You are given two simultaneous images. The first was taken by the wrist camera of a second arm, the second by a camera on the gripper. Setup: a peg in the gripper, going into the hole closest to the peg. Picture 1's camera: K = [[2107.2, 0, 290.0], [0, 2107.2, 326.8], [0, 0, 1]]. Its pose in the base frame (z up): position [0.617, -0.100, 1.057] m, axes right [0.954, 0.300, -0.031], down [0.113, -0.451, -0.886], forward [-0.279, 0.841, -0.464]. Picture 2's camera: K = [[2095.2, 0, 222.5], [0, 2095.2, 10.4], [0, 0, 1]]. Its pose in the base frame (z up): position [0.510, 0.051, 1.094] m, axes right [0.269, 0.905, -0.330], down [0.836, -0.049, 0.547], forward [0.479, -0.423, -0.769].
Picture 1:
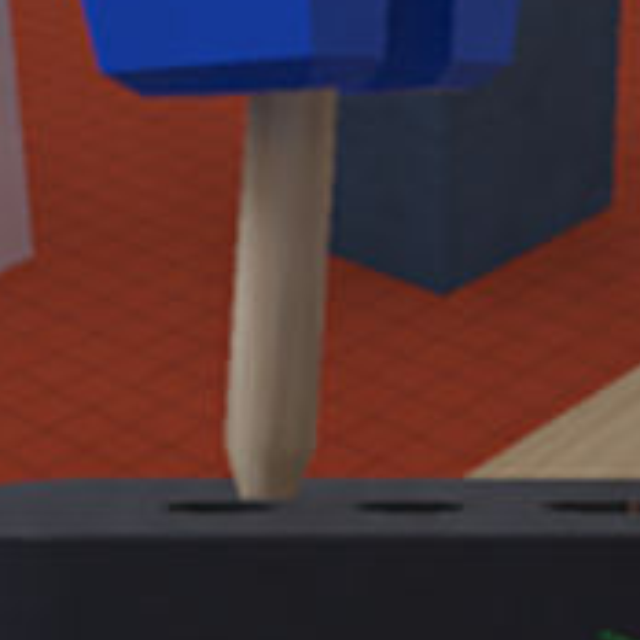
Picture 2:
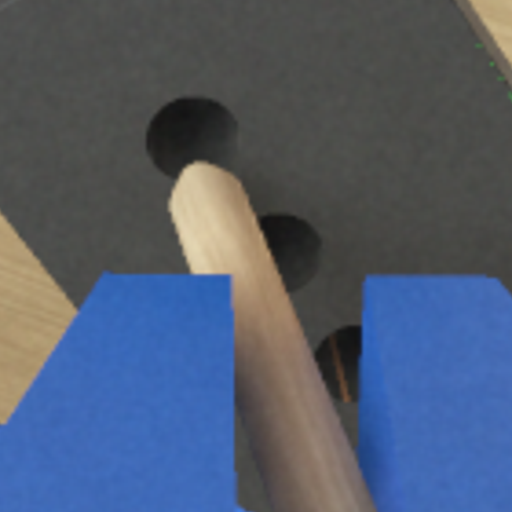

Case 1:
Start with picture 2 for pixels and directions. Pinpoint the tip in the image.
[199, 181]
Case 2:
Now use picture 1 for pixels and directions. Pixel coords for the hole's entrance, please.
[219, 507]
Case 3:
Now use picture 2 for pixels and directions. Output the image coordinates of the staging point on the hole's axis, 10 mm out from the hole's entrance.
[202, 210]
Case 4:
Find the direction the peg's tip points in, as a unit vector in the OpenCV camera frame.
[-0.18, -0.38, 0.91]
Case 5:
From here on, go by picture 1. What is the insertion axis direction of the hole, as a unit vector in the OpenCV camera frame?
[0.00, 1.00, 0.01]
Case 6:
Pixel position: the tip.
[266, 499]
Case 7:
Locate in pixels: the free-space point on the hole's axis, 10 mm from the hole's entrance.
[219, 323]
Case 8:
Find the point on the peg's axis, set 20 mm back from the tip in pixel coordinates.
[290, 132]
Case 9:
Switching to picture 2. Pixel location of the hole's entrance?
[193, 139]
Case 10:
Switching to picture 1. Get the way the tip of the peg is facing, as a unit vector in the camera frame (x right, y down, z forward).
[-0.06, 1.00, -0.07]
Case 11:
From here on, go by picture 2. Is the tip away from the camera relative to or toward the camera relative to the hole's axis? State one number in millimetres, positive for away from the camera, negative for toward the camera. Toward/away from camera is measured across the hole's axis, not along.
2.8
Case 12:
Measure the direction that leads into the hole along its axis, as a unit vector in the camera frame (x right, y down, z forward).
[-0.07, -0.38, 0.92]
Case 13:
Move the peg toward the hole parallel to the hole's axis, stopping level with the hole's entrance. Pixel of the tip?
[199, 178]
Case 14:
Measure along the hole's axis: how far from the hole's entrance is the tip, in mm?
0.5 mm
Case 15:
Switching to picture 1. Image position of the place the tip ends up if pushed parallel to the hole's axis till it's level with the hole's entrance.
[266, 509]
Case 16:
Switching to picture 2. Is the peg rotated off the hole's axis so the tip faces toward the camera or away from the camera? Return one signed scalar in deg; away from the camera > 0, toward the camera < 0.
-1.1
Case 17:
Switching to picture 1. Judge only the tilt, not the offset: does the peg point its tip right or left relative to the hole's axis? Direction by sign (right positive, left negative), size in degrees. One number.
-3.7
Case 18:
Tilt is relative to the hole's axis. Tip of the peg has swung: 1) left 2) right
1
